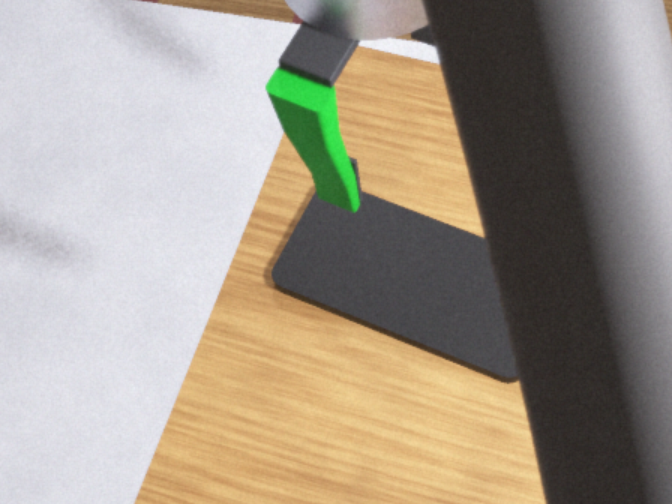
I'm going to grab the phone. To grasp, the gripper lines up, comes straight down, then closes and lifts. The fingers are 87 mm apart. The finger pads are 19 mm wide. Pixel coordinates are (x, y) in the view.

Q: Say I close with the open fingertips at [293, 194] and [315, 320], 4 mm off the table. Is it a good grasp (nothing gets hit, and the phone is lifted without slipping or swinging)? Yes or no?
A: No
